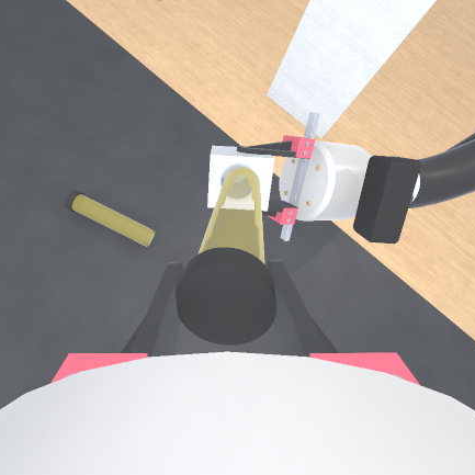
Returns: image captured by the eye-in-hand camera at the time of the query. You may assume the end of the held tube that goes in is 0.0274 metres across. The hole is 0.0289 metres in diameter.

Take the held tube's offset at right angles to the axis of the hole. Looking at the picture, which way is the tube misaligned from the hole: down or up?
Up
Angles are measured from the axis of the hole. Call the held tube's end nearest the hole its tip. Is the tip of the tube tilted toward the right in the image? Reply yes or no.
yes
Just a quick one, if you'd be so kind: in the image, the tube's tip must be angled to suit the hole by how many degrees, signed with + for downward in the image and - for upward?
+3°
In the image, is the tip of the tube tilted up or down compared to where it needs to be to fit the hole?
up
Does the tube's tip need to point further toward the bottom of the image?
Yes
